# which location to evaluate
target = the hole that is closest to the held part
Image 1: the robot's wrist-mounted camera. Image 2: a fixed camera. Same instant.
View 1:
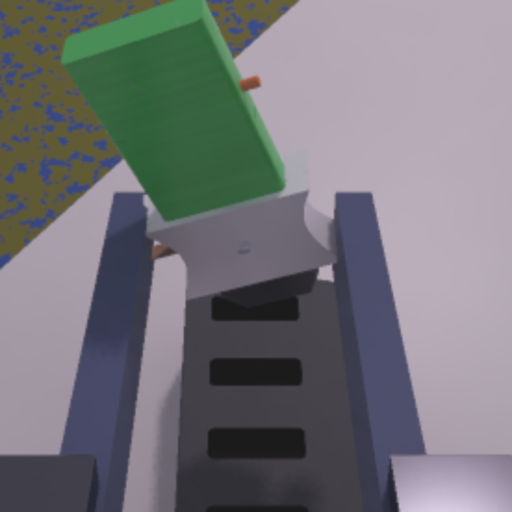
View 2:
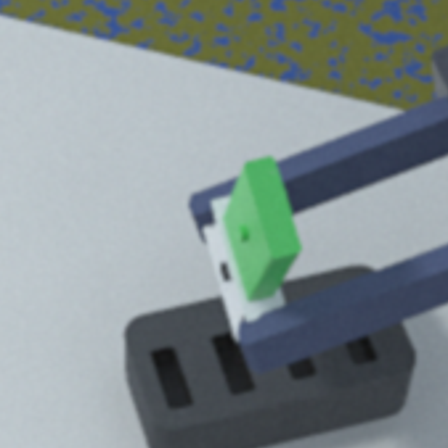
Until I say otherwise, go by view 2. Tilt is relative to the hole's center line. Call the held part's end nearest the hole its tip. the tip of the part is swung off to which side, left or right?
left
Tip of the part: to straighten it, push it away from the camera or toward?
Toward
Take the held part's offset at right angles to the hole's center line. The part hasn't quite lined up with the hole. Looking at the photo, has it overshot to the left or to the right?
It has overshot to the left.
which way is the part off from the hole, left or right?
left
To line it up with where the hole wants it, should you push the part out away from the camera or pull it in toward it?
Pull in
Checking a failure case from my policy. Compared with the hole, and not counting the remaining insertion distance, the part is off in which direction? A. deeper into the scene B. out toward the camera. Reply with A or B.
A
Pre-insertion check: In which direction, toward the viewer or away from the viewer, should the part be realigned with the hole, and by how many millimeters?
Toward the viewer, 4.4 mm
